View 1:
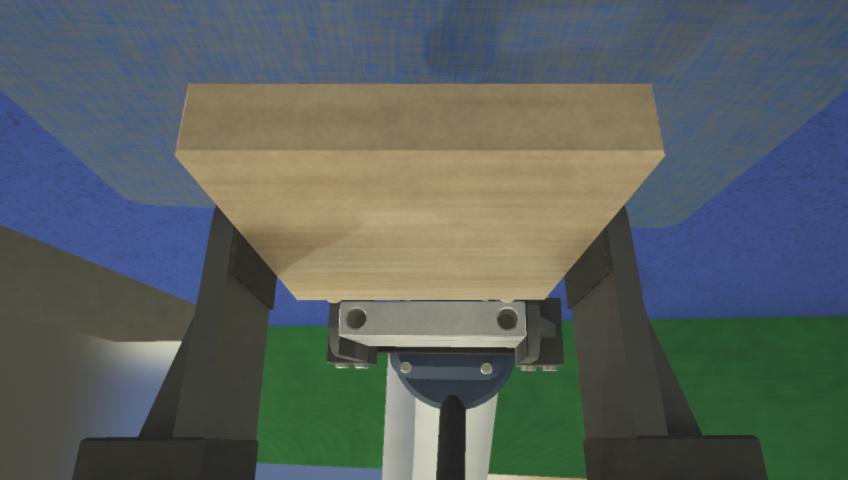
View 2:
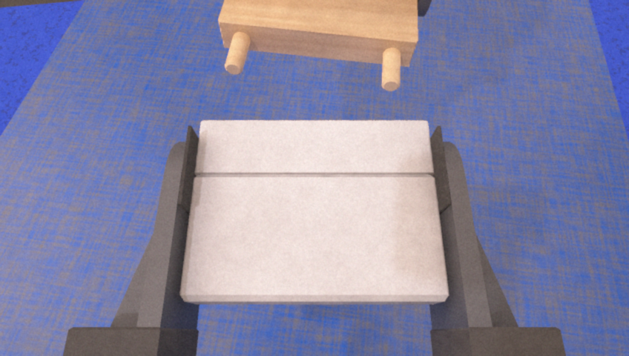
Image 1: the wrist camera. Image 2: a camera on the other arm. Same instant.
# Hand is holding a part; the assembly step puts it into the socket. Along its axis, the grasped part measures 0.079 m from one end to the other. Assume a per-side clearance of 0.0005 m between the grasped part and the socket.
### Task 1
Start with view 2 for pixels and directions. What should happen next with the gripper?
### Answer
Tilt the part's tail end 6 deg left and 6 deg closer to the camera, pivoting on its tip. Move the part 0.8 mm right and 4.1 mm closer to the camera. Then guide it straight in.
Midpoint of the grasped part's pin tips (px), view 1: [420, 294]
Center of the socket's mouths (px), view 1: [430, 318]
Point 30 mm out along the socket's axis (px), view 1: [418, 303]
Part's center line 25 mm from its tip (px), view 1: [420, 263]
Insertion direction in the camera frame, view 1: [0.11, 0.25, 0.96]
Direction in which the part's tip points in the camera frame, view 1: [-0.01, 0.36, 0.93]
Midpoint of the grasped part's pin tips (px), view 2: [311, 77]
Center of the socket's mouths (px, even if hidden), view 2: [314, 130]
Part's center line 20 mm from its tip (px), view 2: [318, 29]
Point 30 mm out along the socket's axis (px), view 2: [314, 38]
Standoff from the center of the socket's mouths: 19.3 mm
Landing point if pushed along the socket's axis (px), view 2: [311, 137]
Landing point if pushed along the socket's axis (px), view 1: [428, 304]
